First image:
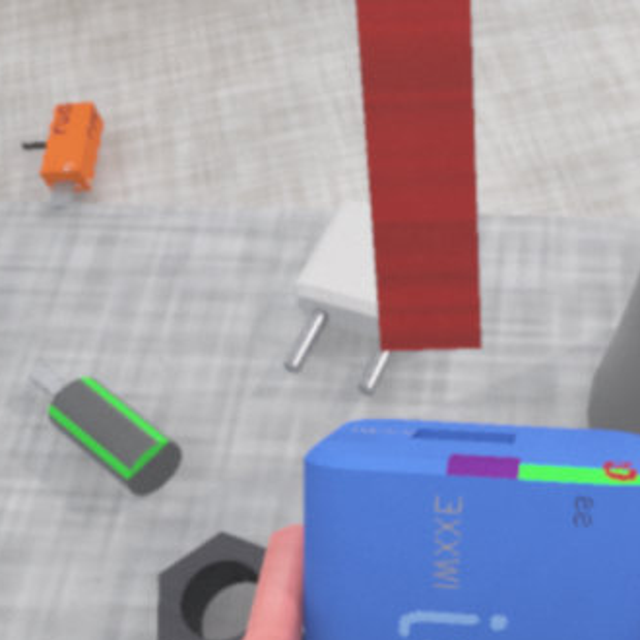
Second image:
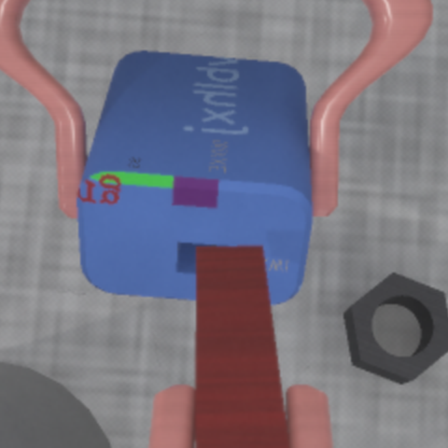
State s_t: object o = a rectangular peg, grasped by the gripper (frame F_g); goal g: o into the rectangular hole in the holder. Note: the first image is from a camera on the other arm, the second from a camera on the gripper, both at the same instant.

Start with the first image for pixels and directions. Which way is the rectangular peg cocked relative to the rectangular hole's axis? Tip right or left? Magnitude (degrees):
right, 4 degrees

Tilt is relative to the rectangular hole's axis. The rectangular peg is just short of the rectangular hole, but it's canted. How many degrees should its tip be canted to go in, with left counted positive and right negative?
+4°

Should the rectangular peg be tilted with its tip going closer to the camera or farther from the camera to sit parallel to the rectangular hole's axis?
closer

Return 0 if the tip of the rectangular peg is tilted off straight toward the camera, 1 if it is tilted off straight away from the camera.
1

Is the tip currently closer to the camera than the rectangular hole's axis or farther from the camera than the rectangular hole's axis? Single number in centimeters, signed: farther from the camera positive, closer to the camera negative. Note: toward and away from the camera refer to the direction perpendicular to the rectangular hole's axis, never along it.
-0.93

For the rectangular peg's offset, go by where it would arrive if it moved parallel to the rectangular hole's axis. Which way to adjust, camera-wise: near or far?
Far.
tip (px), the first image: [432, 344]
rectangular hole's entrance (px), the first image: [464, 435]
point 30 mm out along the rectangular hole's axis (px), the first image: [474, 188]
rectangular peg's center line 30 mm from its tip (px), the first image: [417, 54]
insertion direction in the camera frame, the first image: [-0.04, 0.98, 0.21]
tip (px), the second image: [229, 260]
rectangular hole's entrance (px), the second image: [211, 260]
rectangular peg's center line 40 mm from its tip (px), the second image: [239, 412]
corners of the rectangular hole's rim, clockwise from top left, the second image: [177, 241], [247, 247], [244, 277], [176, 272]
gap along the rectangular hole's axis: 1.21 cm
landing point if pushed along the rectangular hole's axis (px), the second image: [232, 218]
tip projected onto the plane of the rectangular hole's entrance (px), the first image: [429, 449]

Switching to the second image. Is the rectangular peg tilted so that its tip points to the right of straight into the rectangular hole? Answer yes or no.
no

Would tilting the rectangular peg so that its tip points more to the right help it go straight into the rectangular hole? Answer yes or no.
yes
